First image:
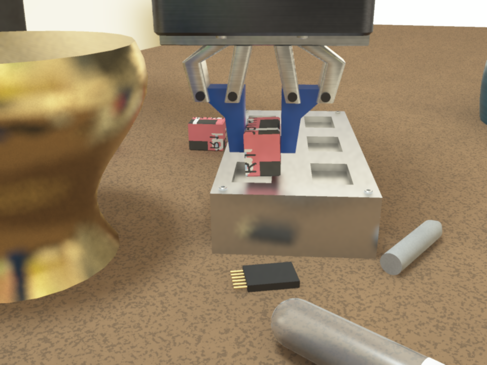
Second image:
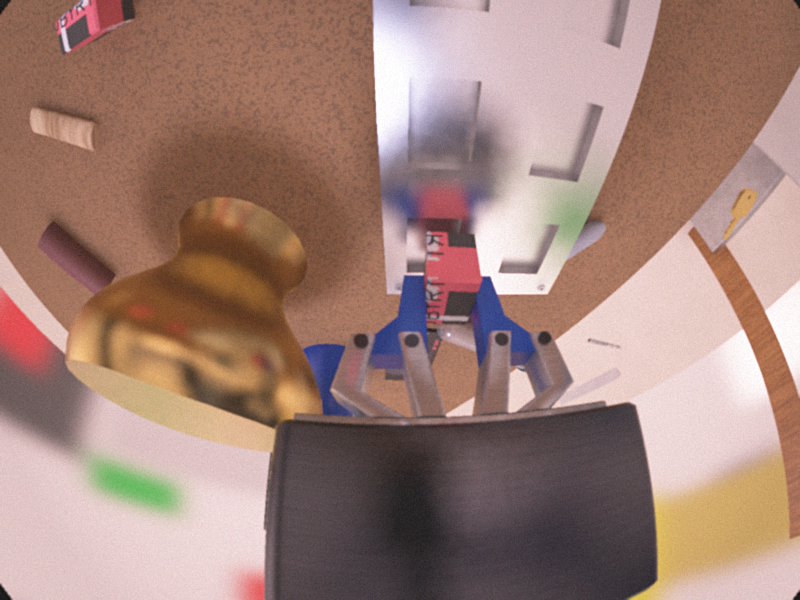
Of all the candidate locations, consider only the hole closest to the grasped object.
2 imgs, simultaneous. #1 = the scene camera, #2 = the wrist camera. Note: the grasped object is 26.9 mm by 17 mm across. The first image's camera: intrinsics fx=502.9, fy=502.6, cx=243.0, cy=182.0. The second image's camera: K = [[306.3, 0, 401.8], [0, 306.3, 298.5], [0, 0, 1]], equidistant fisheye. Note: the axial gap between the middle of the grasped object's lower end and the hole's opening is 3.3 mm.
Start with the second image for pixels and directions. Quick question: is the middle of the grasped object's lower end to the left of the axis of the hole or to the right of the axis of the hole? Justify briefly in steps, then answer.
Leading end at [446, 256], hole at [431, 247]
Gap along the axis ≈ 3.3 mm
Pushed straight in, it lands at [446, 250]
Its miss has a component of 13.8 px to the right
Scale that way ≈ 2.56 px/mm
Offset = 13.8 / 2.56 = 5.4 mm
Answer: Right
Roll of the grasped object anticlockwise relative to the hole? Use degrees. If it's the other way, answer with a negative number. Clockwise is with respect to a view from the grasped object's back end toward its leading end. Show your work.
Across its leading end, its midline runs from [427, 255] to [466, 257]
Matched to the hole, that would run from [427, 255] to [466, 257]
So it's rolled about 0°
Answer: 0
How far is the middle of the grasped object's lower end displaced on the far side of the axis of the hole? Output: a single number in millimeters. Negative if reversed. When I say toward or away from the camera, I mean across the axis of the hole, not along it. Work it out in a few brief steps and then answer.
The second image: leading end at [446, 256], hole at [431, 247]
The first image: leading end at [264, 167], hole at [253, 171]
Let g be the gap along the axis, d the offset away from the second image's camera, and s the offset to the right in the second image
s ≈ 5.4 mm
In the second image it looks 3.9 mm out along the axis: 0.7 g + 0.72 d - 0.02 s = 3.9
In the first image it looks 2.4 mm out along the axis: 0.93 g - 0.36 d + 0.04 s = 2.4
Solving: g = 3.3 mm, d = 2.4 mm
Answer: 2.4
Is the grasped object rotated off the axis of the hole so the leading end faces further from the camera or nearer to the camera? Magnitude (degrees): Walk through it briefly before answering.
If it were straight, the grasped object would be seen about 46° from end-on
It's seen about 47° from end-on
Its back end leans 47 - 46 = 1° further from the camera, so its leading end points nearer to the camera
Answer: 1° nearer
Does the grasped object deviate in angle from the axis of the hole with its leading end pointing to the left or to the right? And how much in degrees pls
3° right
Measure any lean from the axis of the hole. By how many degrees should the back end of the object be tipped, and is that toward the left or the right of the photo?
3°, toward the right.
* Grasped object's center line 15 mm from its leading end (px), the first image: [263, 139]
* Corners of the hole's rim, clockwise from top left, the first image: [236, 161], [272, 162], [271, 183], [231, 182]
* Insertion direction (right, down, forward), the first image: [0.01, 0.93, 0.38]
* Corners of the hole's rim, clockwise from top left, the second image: [407, 217], [461, 218], [452, 273], [406, 272]
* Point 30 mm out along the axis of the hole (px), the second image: [437, 312]
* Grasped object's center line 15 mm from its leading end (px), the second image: [449, 287]
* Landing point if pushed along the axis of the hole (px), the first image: [264, 173]
